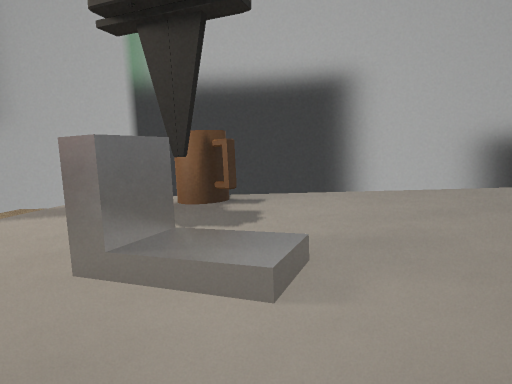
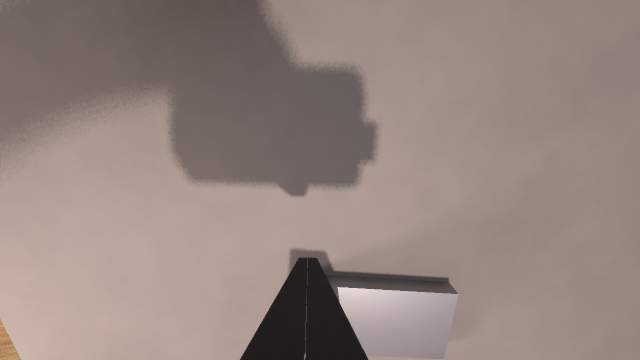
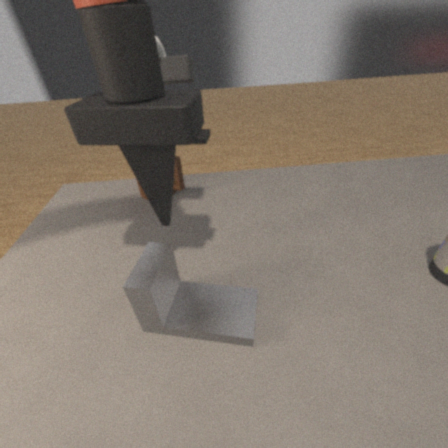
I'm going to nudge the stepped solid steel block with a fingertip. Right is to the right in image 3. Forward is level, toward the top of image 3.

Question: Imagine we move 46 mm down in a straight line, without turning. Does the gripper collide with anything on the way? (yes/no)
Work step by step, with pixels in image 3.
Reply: Path of the gripper's tip: (166, 224) to (173, 252)
Height above the table: 60 mm to 13 mm
Nothing is in the way.
Answer: no
